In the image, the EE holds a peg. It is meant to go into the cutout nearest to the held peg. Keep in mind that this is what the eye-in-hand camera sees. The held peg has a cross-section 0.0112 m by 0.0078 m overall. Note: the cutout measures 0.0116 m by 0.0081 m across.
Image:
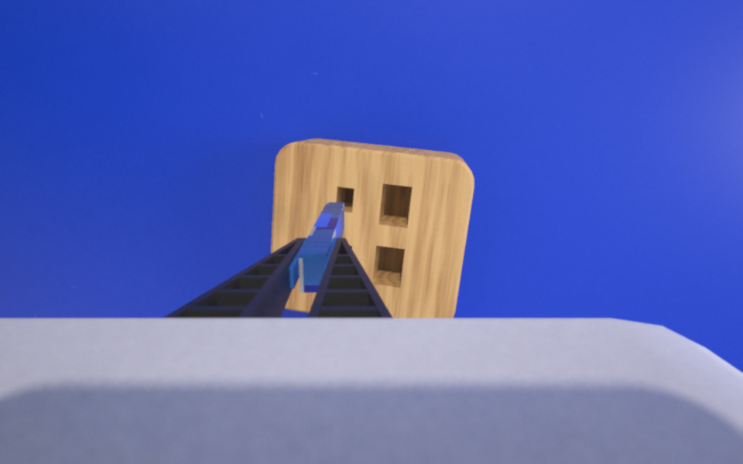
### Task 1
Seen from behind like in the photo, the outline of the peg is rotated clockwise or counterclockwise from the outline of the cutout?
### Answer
counterclockwise
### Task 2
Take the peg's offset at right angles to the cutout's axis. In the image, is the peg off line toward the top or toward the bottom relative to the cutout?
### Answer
Toward the bottom
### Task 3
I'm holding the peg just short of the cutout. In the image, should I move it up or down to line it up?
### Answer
up
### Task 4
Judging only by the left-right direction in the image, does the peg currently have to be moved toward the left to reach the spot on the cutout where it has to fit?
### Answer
No
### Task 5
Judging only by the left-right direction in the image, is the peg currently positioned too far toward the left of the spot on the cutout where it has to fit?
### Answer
Yes
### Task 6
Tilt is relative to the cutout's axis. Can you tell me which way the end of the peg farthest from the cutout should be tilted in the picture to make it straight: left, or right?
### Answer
Left
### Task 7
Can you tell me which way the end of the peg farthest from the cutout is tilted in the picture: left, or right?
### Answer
Right
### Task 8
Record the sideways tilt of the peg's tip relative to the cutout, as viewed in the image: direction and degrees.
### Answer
Left, 7°
